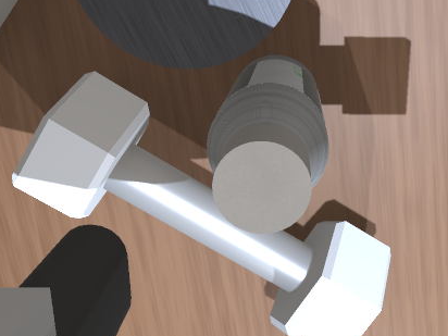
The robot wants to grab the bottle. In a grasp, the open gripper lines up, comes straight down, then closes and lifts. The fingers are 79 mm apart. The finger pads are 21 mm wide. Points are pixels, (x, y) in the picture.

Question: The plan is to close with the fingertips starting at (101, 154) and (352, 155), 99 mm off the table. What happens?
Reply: It's held firmly, and lifts cleanly.
